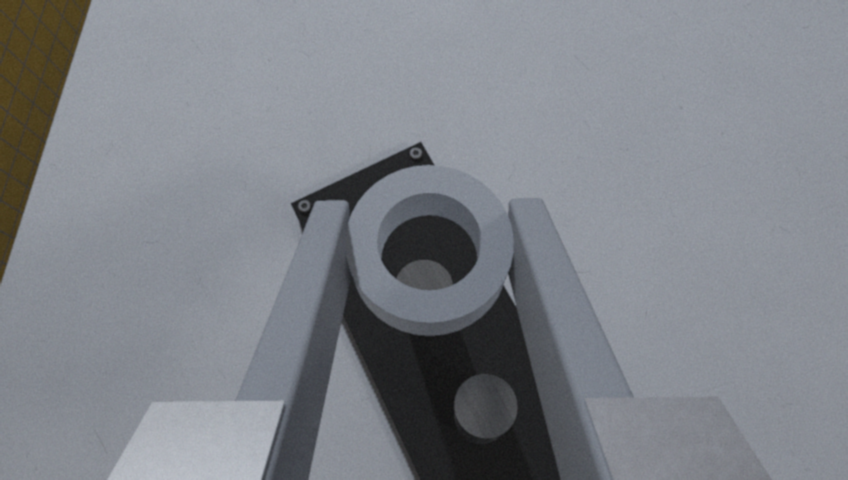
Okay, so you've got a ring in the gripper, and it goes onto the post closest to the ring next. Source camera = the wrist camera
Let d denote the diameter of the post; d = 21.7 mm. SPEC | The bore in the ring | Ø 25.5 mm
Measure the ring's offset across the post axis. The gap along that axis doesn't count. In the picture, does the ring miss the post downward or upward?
It misses downward in the picture.
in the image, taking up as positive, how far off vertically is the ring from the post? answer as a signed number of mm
-11.7 mm
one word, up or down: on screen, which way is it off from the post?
down
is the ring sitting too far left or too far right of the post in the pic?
too far right
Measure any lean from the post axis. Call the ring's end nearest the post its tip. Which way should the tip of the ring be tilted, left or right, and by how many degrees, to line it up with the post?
Right, 2.3 degrees
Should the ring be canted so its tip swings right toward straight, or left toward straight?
Right
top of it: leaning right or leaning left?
right
